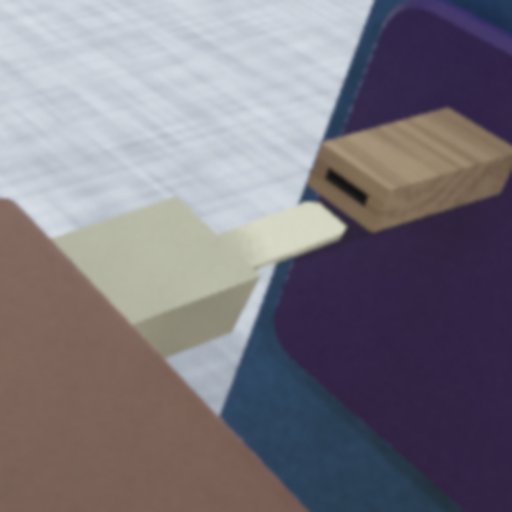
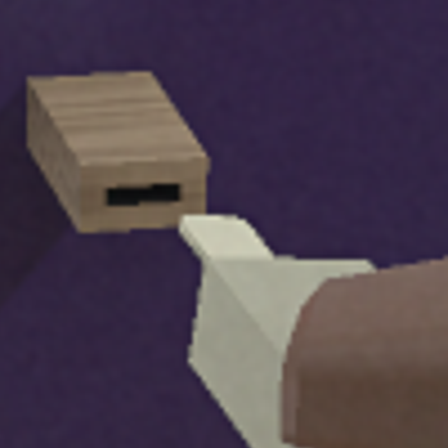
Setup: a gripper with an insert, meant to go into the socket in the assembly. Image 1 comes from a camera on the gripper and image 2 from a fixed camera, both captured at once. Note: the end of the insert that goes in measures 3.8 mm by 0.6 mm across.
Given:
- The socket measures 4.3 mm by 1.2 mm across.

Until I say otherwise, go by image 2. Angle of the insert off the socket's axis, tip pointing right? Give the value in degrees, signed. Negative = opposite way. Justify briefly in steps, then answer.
Tip at (207, 219)
10 mm back along its center line: (263, 291)
If it were straight, that would be at (254, 289)
The difference has a component of 9.3 px right
At about 18.33 px/mm, that's 9.3 / 18.33 = 0.5 mm
Its rear end leans asin(0.5 / 10) = 3° that way, so its tip points left
Final answer: -3
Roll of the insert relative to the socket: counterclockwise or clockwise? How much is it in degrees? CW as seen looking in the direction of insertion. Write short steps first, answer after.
Across its tip, its midline runs from (183, 219) to (232, 220)
Matched to the socket, that would run from (182, 222) to (232, 217)
So it's rolled about 7° clockwise
Final answer: 7 degrees clockwise
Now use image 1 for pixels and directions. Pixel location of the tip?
(331, 217)
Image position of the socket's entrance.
(346, 186)
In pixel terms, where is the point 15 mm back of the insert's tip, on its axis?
(179, 272)
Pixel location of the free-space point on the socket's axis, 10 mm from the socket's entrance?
(246, 216)
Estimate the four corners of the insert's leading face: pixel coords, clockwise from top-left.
(318, 203), (345, 226), (343, 231), (316, 208)
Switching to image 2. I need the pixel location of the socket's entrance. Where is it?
(143, 194)
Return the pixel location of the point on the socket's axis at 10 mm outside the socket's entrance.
(187, 263)
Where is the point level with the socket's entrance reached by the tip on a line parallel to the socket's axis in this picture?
(189, 192)
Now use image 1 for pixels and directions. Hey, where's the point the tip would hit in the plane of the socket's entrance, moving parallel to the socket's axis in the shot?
(371, 205)
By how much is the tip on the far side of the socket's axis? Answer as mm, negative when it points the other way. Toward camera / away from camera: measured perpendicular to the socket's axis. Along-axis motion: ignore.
-1.8
